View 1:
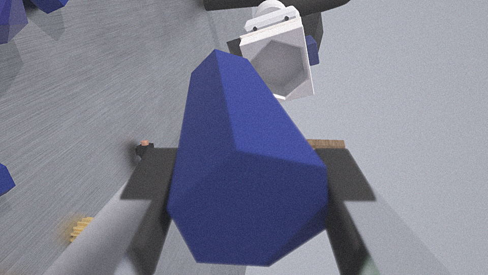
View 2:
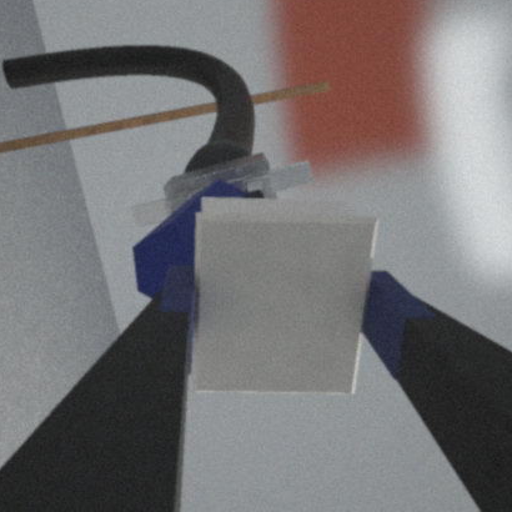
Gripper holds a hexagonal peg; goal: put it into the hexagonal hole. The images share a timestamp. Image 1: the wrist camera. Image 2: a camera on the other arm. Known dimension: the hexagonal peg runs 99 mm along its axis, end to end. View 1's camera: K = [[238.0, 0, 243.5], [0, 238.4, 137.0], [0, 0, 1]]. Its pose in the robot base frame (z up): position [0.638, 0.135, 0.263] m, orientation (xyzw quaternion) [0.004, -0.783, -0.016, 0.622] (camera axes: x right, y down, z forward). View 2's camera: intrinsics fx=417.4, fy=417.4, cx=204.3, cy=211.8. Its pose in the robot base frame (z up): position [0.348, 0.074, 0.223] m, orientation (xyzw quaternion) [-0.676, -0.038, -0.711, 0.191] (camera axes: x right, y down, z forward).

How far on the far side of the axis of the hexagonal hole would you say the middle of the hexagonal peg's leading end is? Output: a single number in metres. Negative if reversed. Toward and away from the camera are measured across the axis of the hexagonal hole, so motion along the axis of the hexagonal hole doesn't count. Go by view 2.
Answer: +0.009

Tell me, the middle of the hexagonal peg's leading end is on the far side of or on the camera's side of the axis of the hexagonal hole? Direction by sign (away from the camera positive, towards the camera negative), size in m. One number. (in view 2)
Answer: +0.009

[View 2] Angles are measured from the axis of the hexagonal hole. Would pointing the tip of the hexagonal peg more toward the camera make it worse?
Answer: Yes

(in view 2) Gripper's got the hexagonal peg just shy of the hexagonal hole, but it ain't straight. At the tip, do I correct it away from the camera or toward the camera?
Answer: Away

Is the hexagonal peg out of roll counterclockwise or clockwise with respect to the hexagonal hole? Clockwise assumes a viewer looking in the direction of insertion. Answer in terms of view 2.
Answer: clockwise

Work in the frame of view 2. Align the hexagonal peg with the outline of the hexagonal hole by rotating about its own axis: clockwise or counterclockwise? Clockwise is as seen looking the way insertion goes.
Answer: counterclockwise

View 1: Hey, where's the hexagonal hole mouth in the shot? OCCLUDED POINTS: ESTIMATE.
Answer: x=278, y=71

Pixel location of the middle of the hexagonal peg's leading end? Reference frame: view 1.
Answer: x=223, y=81

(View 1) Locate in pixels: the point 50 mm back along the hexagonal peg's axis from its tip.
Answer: x=232, y=119

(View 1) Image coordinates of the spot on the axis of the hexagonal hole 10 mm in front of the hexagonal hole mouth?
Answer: x=279, y=76

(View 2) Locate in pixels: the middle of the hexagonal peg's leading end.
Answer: x=173, y=270

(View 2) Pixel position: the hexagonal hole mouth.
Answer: x=265, y=271

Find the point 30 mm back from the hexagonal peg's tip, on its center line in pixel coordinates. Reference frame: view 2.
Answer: x=193, y=245

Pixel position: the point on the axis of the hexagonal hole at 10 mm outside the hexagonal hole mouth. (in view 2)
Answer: x=261, y=259

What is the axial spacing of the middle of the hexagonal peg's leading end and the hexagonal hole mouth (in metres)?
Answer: 0.030 m

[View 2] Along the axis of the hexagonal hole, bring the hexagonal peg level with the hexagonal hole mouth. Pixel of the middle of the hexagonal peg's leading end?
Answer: x=167, y=307

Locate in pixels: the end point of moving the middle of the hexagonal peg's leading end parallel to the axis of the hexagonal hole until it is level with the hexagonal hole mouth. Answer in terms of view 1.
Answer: x=230, y=65
